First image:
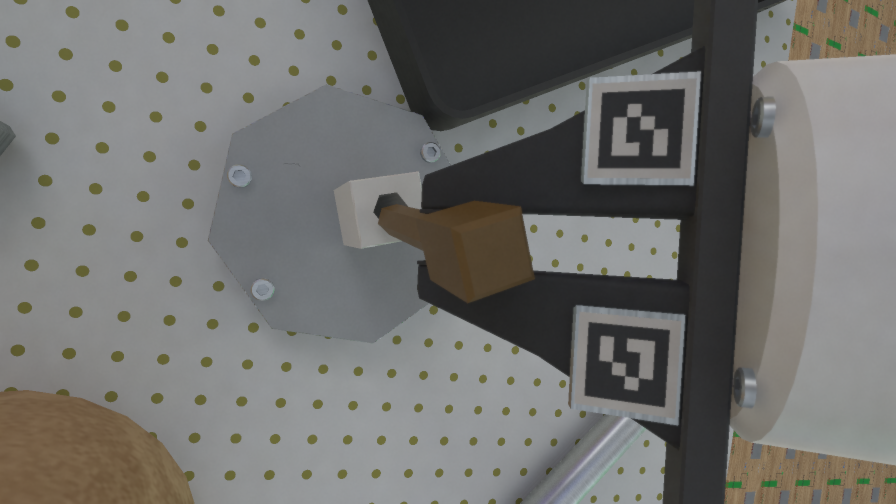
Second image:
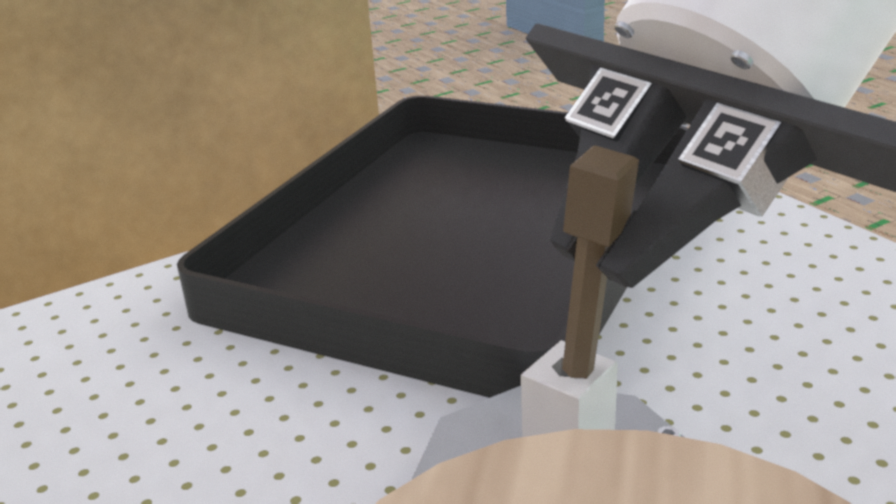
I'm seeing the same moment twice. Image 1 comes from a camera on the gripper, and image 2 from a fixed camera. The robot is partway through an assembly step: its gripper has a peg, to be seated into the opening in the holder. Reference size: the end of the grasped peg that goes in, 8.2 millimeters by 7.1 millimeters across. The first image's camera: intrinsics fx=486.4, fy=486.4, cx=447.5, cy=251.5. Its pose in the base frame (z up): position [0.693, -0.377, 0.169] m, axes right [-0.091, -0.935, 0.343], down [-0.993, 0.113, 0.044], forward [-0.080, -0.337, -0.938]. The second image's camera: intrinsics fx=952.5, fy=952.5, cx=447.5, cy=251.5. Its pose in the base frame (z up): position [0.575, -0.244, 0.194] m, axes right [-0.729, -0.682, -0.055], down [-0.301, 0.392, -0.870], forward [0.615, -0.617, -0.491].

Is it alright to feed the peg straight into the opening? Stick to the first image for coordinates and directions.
Not yet. Swing the peg's back end 6.0° toward the top of the picture, pivoting on its leading end. Twist it 6.4° clockwise, as seen from its back end. Move the peg 3 mm toward the top of the picture. Then slide it straight in.
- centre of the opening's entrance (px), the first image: [390, 209]
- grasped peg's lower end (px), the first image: [392, 219]
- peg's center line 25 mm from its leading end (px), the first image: [421, 229]
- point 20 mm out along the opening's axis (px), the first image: [411, 205]
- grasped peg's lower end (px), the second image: [577, 369]
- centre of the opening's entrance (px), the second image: [569, 367]
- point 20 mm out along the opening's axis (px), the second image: [570, 302]
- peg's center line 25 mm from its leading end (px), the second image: [588, 291]
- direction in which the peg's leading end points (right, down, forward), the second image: [-0.02, 0.83, 0.55]
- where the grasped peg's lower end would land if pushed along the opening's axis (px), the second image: [577, 371]
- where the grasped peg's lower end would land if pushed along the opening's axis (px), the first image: [392, 219]
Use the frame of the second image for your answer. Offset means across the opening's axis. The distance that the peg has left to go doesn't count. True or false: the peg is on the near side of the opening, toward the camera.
True
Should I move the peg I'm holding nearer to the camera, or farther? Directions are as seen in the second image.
I should move it farther.
